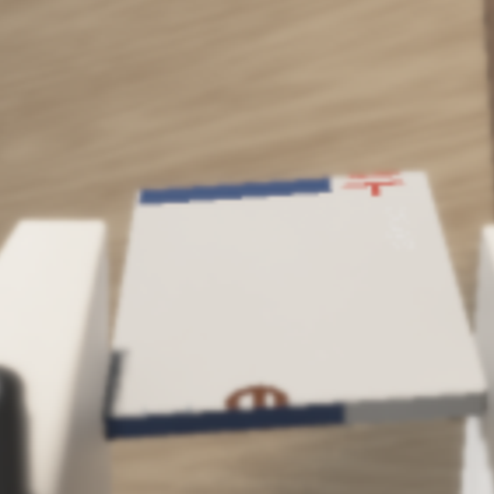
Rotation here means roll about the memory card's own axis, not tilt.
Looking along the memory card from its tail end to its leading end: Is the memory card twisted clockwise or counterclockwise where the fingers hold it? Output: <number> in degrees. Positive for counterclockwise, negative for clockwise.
4.9
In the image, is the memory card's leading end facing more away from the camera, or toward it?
Away
